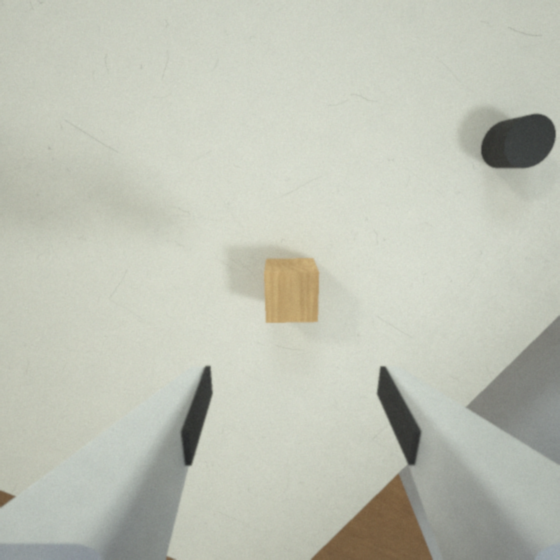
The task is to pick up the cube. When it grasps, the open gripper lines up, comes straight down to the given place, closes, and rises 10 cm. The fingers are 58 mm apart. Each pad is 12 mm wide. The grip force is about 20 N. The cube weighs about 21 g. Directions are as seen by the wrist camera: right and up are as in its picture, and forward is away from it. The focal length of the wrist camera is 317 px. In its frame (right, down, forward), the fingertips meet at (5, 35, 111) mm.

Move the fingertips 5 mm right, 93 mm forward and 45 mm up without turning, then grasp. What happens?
It's held firmly, and lifts cleanly.

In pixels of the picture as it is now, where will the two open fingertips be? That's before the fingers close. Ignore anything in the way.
(250, 263) and (340, 263)
